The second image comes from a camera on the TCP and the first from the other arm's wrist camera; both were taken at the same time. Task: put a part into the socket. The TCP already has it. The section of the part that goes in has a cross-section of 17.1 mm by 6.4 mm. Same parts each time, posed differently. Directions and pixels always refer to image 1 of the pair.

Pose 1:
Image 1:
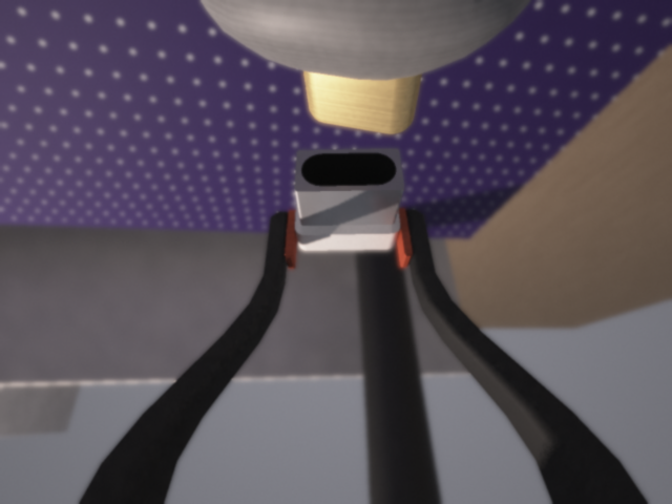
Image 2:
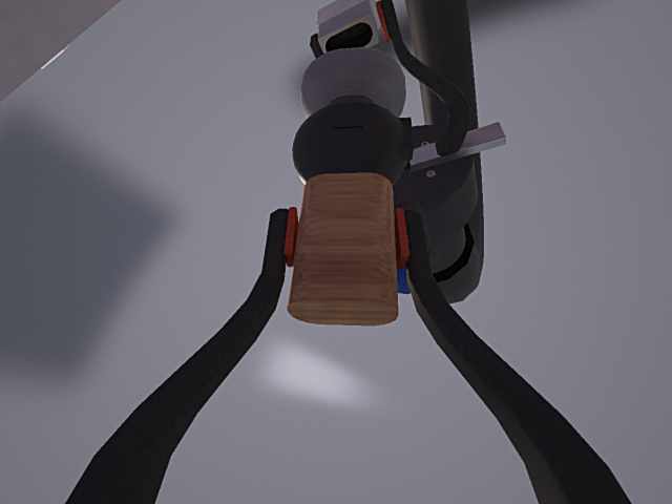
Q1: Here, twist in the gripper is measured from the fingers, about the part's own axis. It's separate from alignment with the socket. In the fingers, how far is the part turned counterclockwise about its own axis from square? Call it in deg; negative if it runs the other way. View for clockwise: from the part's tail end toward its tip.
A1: 6
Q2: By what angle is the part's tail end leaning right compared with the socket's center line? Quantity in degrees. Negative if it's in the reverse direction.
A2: -3
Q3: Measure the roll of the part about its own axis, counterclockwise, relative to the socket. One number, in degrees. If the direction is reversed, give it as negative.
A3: -19
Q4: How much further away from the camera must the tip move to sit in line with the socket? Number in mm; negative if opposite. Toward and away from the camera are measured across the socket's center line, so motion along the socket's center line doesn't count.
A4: 1.8

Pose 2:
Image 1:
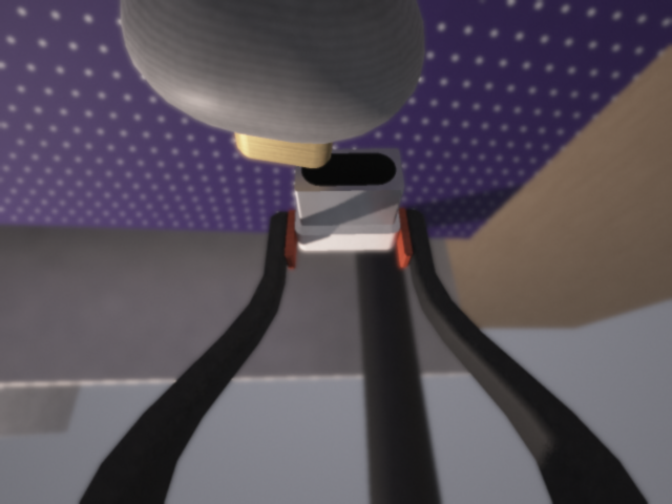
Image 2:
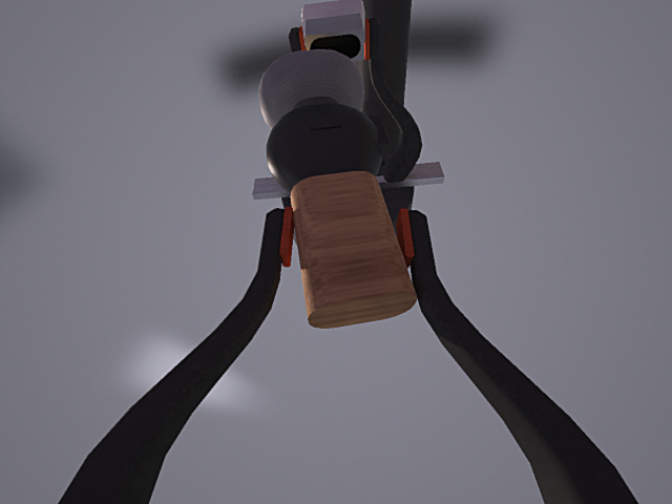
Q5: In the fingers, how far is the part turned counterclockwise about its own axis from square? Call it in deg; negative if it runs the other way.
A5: 0
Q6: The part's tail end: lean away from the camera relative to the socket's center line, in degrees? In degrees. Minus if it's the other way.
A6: -2
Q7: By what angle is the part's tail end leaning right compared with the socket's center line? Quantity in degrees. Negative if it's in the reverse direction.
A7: 8
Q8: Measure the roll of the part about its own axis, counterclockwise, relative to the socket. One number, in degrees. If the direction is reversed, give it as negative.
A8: -6
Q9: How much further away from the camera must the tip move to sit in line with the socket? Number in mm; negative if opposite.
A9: 0.9

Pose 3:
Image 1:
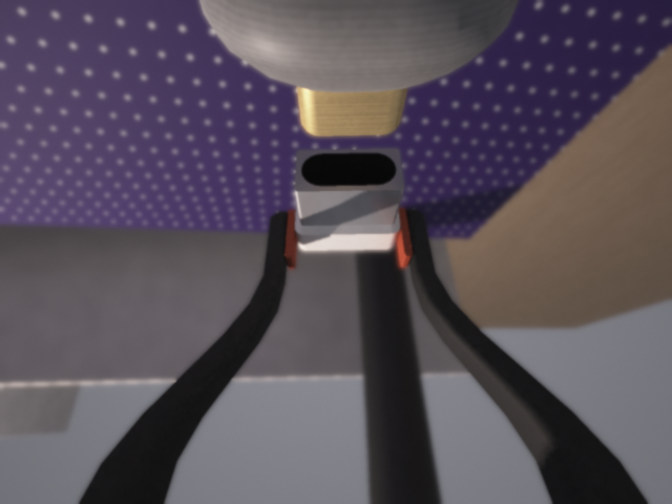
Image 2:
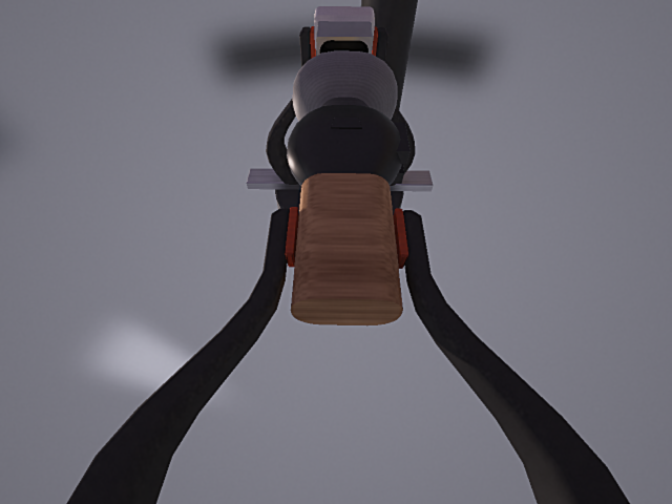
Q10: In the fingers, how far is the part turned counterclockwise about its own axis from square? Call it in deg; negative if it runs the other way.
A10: 0
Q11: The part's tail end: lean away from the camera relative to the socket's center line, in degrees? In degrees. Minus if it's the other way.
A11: 0
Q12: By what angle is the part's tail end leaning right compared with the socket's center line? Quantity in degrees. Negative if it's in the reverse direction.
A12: 0
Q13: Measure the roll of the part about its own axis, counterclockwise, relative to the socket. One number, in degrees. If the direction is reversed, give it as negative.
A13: 0
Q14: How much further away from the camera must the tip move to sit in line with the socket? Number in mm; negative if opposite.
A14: 0.0
